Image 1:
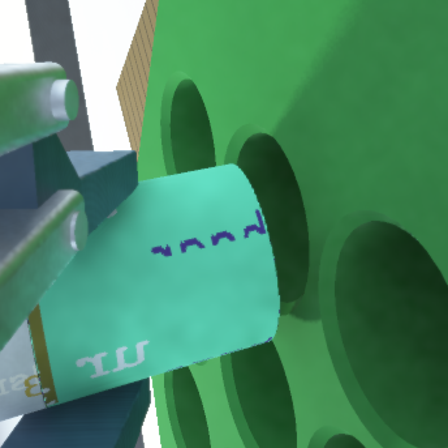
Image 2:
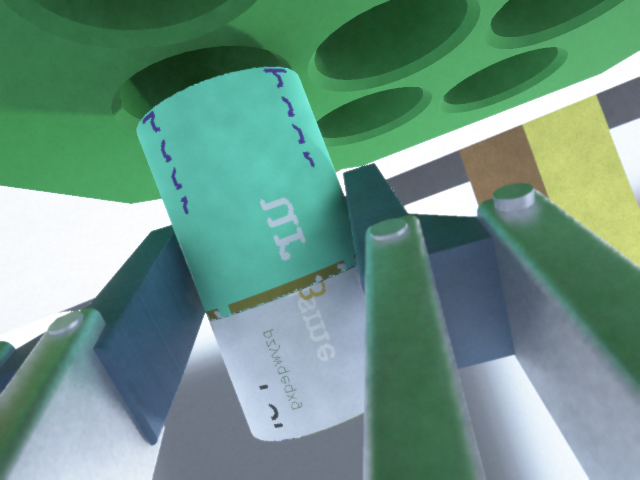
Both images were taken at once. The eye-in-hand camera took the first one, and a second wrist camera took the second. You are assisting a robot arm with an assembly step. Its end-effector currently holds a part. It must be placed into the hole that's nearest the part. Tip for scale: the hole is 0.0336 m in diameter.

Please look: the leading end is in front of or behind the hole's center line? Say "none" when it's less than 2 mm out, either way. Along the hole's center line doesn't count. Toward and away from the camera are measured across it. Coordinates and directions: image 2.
in front
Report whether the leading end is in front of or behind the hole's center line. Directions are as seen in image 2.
in front
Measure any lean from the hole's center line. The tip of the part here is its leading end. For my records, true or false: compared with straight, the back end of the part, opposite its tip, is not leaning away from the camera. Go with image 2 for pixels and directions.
False
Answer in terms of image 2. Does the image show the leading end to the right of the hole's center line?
yes
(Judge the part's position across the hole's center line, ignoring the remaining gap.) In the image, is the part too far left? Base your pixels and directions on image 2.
No
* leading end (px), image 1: (248, 250)
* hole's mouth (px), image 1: (260, 219)
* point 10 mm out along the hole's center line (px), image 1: (213, 229)
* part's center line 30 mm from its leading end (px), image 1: (80, 291)
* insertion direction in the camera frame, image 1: [0.86, -0.12, 0.50]
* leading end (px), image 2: (219, 106)
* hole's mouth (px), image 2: (205, 97)
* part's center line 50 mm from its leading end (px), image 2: (311, 345)
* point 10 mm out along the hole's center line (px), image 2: (218, 141)
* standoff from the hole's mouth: 5.5 mm
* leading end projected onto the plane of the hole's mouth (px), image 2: (212, 81)
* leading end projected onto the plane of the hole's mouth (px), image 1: (274, 244)
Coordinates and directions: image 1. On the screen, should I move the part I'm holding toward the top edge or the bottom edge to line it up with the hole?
top
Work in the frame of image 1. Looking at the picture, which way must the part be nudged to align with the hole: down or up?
Up
